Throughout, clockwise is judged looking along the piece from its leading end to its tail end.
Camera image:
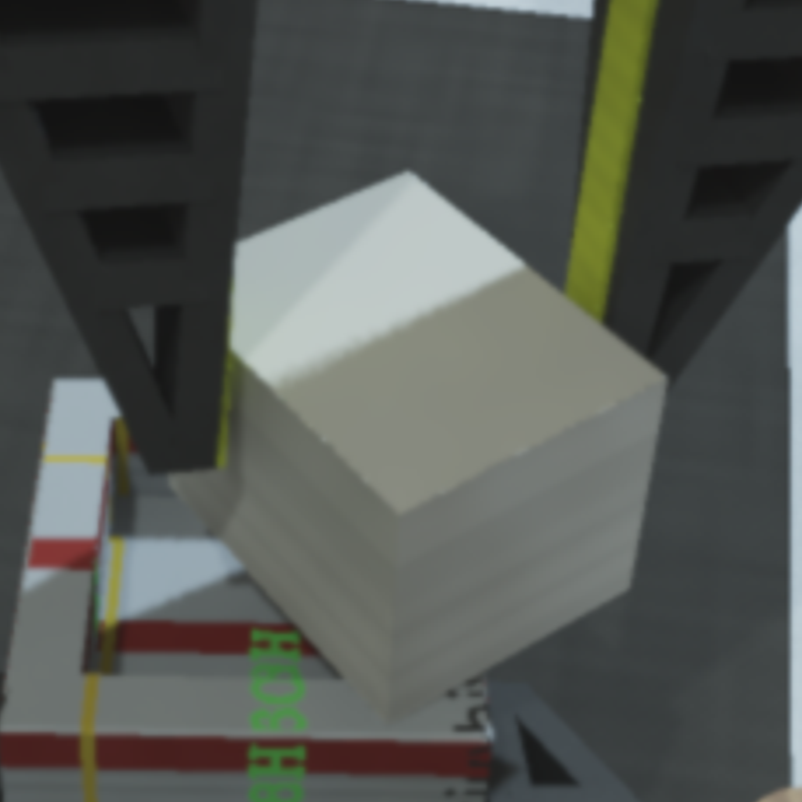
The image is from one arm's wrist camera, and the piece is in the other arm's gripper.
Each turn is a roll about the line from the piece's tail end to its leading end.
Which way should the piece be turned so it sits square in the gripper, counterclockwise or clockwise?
Counterclockwise
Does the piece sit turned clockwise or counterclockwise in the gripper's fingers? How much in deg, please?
Clockwise, 21°
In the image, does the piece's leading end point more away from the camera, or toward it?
Away
